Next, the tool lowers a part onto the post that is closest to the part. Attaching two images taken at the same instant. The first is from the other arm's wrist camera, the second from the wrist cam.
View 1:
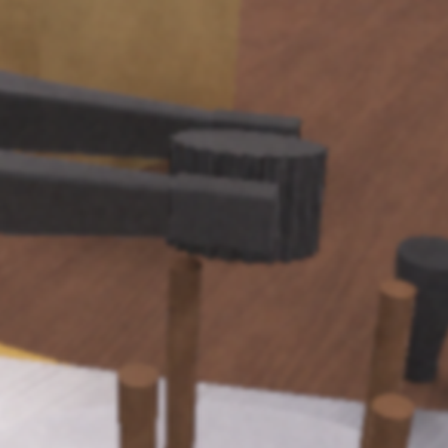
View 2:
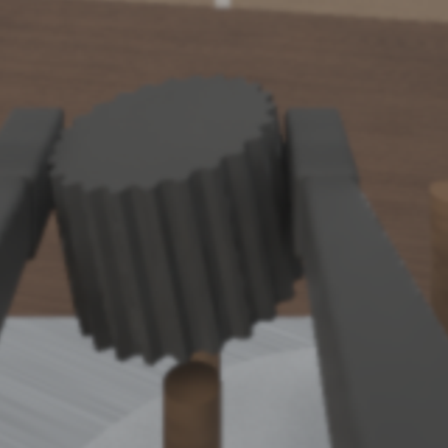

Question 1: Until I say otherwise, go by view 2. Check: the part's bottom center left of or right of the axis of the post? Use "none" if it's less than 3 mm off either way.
none

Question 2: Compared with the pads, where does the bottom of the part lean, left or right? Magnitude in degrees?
right, 11°

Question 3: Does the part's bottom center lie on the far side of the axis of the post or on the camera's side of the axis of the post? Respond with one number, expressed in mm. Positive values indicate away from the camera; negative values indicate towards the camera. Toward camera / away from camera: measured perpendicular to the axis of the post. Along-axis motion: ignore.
+10.9
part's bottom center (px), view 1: [241, 243]
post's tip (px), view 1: [185, 264]
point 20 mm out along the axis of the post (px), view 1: [189, 171]
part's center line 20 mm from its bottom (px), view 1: [249, 144]
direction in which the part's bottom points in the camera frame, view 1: [-0.09, 0.95, 0.29]
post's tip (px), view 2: [192, 381]
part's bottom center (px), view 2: [191, 276]
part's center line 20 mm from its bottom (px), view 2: [161, 128]
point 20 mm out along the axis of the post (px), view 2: [192, 213]
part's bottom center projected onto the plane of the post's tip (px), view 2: [191, 319]
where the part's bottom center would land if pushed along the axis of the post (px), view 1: [239, 269]
